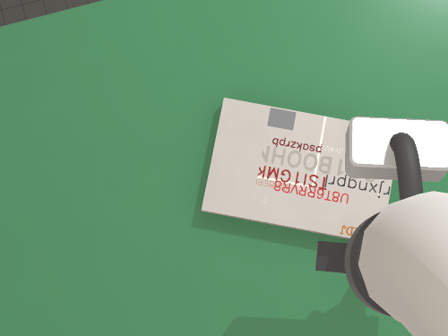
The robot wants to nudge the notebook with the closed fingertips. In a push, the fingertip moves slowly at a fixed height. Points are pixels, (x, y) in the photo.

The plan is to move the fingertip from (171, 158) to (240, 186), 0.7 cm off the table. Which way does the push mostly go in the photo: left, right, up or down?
right

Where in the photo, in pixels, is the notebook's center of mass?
(301, 170)

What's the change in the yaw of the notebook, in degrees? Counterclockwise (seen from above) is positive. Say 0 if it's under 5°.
9
